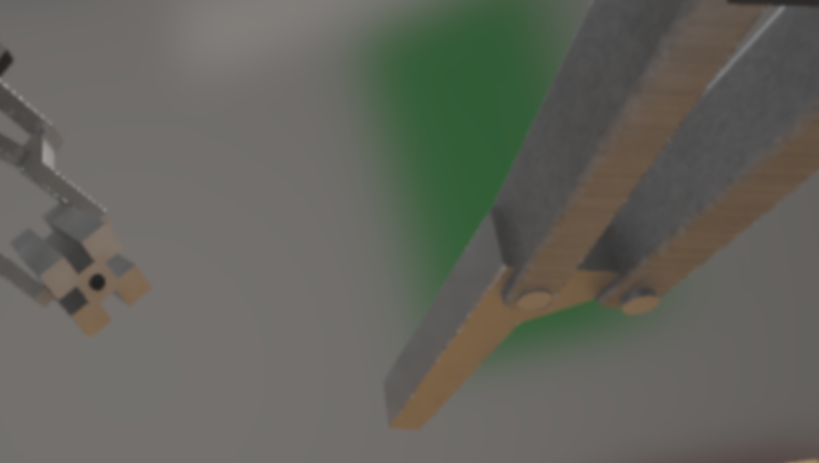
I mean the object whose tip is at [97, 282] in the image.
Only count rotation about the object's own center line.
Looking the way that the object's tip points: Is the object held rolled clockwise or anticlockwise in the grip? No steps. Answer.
anticlockwise
